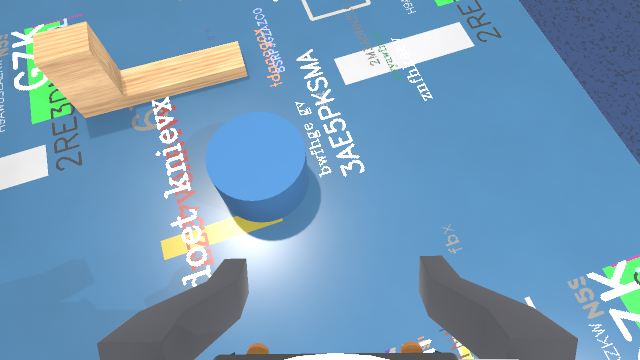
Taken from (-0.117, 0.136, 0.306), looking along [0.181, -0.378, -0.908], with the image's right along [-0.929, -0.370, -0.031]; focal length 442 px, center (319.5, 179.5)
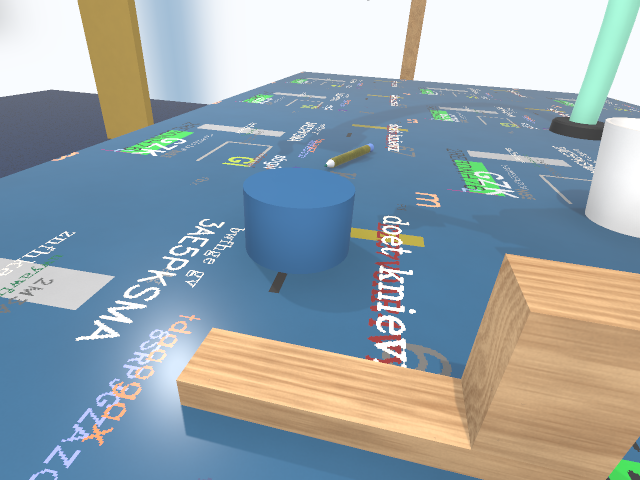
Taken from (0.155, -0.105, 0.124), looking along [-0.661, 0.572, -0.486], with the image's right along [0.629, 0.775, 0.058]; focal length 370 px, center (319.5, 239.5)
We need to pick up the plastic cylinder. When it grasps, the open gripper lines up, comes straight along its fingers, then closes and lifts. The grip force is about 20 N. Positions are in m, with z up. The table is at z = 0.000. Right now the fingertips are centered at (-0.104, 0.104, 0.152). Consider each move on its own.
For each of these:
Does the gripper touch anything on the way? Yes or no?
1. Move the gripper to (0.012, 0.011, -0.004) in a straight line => Yes
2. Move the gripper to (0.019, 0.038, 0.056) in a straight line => No
